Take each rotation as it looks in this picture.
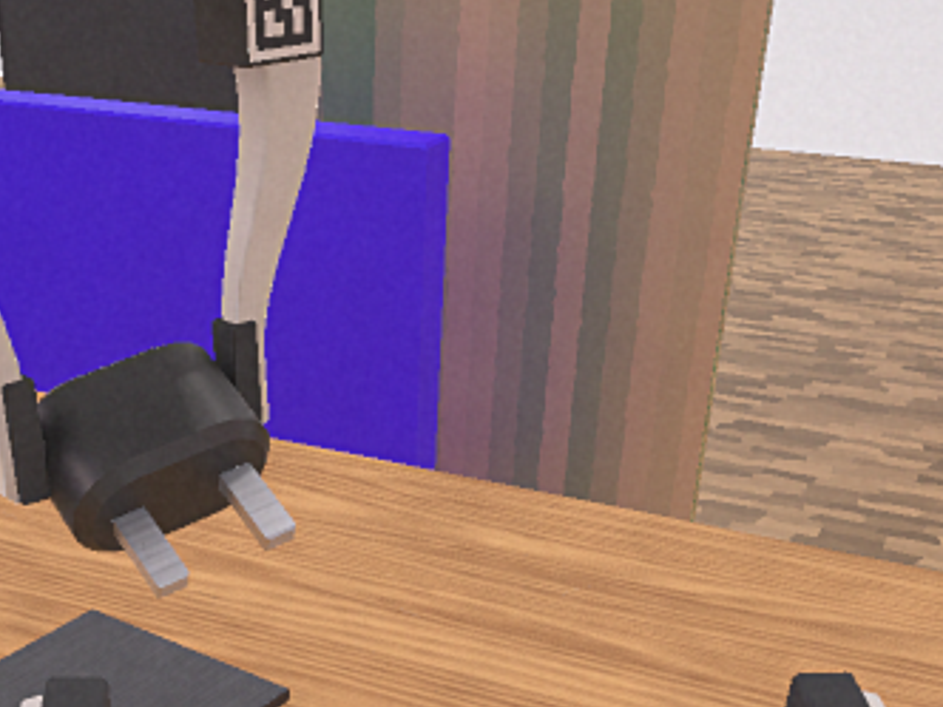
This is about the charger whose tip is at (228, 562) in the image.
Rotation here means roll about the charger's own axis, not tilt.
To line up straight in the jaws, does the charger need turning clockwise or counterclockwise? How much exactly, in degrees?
Clockwise, 10.8°

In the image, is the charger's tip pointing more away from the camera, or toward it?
Toward

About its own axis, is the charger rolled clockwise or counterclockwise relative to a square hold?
Counterclockwise
